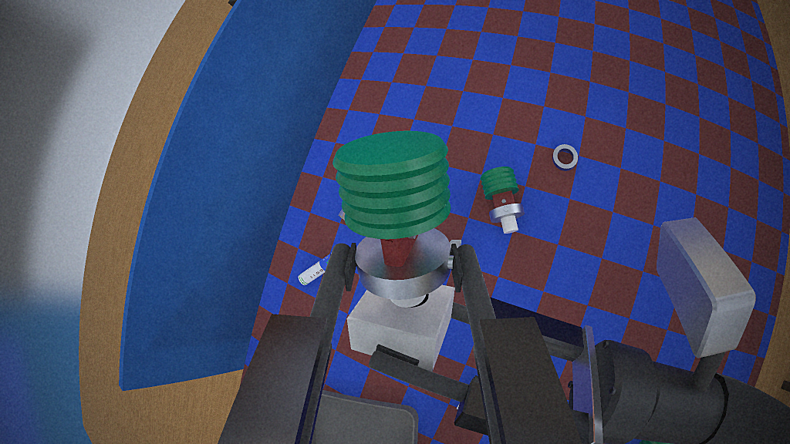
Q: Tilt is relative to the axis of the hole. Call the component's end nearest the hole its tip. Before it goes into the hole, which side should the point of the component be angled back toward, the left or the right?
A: It should be angled back toward the left.

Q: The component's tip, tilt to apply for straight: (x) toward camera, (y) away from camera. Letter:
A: x

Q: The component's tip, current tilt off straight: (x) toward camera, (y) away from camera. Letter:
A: y

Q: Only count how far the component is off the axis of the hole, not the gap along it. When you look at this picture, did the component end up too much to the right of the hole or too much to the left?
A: left

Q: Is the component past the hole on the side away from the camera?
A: No

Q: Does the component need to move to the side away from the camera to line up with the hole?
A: Yes
